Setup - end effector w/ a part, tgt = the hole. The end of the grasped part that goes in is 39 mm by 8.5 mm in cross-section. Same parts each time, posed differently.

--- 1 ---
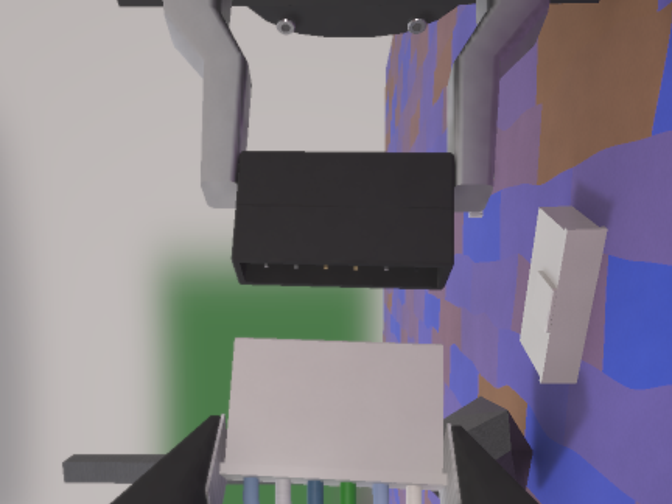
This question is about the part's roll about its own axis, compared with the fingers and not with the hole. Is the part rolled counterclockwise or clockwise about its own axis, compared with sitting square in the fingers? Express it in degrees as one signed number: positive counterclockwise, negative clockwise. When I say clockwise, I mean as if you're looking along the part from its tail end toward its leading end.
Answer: 0
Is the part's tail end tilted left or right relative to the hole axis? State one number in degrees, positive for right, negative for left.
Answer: 0
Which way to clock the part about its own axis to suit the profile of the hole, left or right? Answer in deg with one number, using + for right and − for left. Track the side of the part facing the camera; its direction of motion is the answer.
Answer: 0
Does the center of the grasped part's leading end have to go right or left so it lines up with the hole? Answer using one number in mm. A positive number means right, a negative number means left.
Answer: 0
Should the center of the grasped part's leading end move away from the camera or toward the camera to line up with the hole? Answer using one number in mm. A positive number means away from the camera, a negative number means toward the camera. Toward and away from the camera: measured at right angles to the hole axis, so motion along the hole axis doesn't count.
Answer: 0
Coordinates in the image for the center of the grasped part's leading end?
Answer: (337, 347)
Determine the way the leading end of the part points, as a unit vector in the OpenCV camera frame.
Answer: [0.06, -0.97, 0.23]

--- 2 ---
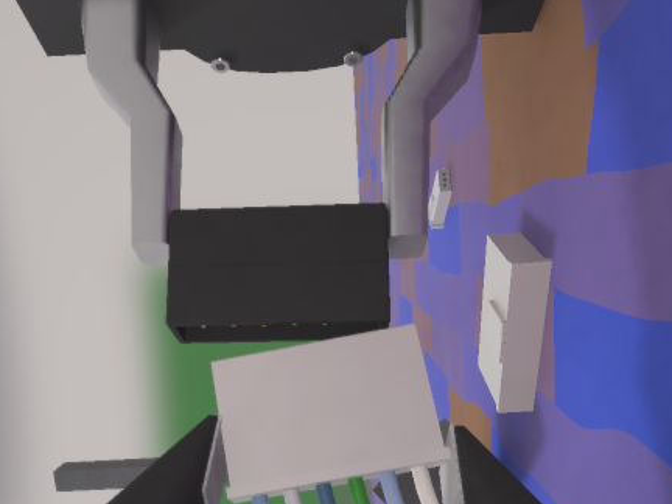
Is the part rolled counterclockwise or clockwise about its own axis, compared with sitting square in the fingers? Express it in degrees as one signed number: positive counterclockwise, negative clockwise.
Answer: 0
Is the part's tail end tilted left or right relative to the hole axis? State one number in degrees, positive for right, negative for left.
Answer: +10
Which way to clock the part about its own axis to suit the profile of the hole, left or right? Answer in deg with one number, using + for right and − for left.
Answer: 0
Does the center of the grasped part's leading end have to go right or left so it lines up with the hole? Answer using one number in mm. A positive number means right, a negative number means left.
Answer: -7
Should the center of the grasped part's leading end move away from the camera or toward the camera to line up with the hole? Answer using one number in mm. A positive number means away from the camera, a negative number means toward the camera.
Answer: 0
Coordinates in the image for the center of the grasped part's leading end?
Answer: (312, 349)
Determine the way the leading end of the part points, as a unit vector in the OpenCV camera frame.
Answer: [-0.17, -0.96, 0.24]

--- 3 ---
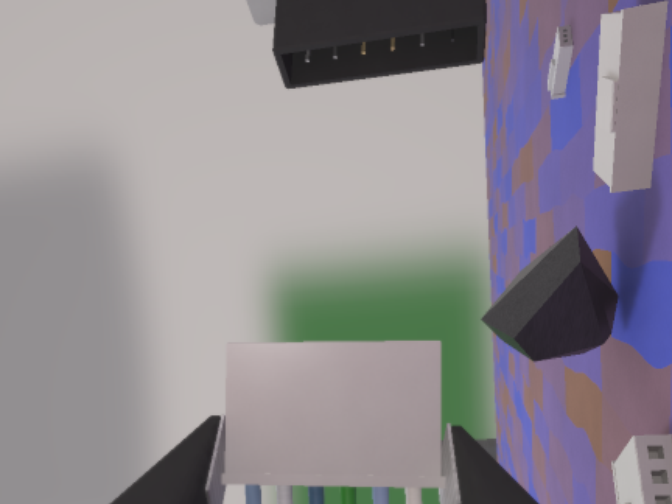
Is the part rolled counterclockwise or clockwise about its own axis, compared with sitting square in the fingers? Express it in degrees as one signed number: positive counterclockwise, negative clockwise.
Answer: +2
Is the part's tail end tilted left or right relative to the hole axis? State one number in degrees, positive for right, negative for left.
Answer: +2
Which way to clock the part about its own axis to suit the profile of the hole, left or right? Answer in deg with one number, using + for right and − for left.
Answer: -8
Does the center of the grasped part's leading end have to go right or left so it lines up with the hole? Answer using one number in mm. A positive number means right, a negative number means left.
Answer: +7
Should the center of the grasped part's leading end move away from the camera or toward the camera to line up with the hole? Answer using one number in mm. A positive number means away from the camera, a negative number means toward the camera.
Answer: -1
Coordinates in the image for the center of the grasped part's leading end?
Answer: (332, 344)
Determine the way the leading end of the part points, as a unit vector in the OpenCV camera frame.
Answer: [0.01, -1.00, 0.03]
